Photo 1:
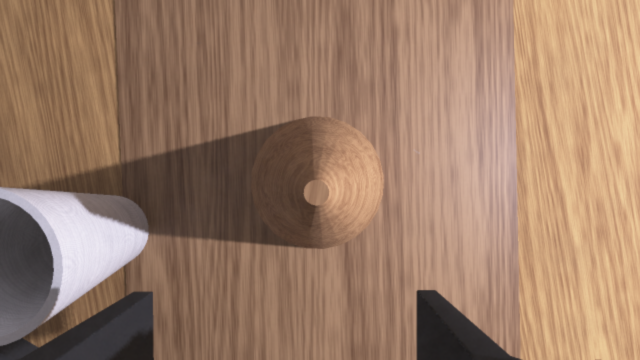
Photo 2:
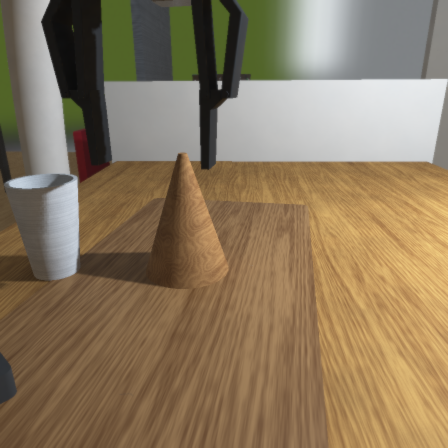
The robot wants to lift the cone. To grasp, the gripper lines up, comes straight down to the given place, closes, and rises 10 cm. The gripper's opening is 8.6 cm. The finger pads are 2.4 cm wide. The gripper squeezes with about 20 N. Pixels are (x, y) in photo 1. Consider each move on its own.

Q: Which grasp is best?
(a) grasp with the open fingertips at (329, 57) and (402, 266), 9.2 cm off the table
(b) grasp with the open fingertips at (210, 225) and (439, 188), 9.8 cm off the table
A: (b)

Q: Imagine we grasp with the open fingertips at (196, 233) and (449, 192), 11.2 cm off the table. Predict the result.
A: It's held firmly, and lifts cleanly.

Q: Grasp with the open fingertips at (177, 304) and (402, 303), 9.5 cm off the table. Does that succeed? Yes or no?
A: No

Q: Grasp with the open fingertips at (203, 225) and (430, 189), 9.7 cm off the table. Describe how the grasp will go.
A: It's held firmly, and lifts cleanly.

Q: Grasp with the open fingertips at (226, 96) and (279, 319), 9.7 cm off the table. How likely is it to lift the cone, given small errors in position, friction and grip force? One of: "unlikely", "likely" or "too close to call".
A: unlikely

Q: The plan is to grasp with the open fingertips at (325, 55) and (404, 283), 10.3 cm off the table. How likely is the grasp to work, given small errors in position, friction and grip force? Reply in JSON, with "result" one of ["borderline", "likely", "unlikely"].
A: {"result": "unlikely"}

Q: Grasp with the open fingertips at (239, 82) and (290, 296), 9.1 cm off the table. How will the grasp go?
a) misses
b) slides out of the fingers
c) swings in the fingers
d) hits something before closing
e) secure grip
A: b

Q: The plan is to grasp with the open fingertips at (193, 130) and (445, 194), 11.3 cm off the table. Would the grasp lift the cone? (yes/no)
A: yes
